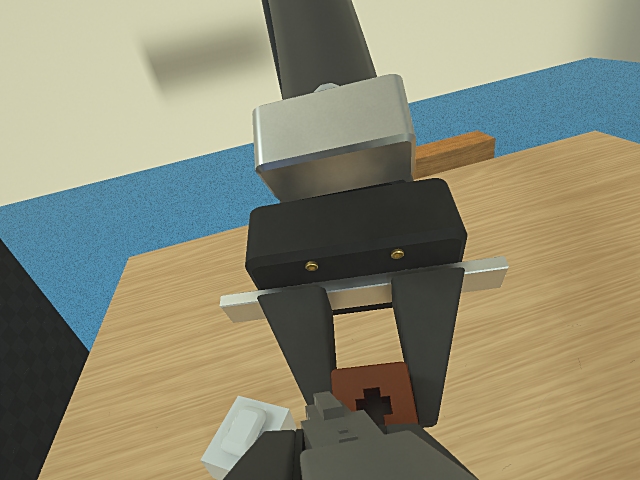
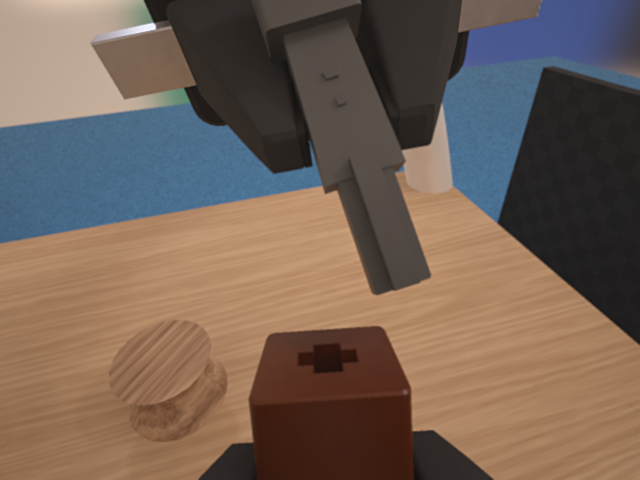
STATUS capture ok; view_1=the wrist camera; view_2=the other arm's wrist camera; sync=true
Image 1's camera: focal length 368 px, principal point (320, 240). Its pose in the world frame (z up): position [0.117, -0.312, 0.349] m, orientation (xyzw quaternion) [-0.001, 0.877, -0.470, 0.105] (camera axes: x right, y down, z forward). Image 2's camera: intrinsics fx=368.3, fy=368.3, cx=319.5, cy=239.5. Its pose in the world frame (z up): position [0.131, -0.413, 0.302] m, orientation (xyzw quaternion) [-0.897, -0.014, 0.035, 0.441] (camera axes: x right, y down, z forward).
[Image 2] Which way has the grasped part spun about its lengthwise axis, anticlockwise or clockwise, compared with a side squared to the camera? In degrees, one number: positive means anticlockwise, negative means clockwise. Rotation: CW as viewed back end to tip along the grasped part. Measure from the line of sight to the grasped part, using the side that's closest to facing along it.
+12
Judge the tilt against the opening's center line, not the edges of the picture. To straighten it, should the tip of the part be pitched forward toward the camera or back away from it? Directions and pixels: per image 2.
The tip should be pitched back away from the camera.
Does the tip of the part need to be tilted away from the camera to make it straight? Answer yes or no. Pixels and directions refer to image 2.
yes
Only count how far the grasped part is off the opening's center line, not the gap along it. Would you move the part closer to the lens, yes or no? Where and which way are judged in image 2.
Yes
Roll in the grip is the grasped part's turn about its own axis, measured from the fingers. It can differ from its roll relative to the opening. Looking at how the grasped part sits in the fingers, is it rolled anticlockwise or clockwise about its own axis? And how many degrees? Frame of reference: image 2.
Anticlockwise, 5 deg
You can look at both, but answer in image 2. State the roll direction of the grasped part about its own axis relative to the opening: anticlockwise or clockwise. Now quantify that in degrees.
Anticlockwise, 3 deg
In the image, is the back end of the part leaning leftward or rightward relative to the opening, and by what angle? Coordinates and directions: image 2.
Leftward, 16°
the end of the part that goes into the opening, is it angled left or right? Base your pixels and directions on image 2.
right
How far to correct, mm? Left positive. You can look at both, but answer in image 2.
13.1 mm
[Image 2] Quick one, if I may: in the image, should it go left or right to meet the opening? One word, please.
left
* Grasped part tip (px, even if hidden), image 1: (323, 411)
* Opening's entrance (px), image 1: (373, 406)
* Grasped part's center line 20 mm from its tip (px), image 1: (334, 429)
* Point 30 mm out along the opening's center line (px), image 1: (368, 394)
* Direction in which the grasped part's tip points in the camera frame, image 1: [-0.11, 0.25, 0.96]
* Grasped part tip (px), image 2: (401, 286)
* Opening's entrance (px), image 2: (327, 356)
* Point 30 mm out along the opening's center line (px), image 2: (315, 181)
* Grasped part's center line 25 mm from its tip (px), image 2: (354, 150)
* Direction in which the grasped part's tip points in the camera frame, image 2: [0.31, 0.95, -0.10]
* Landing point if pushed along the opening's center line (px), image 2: (403, 349)
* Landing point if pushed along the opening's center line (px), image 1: (329, 414)
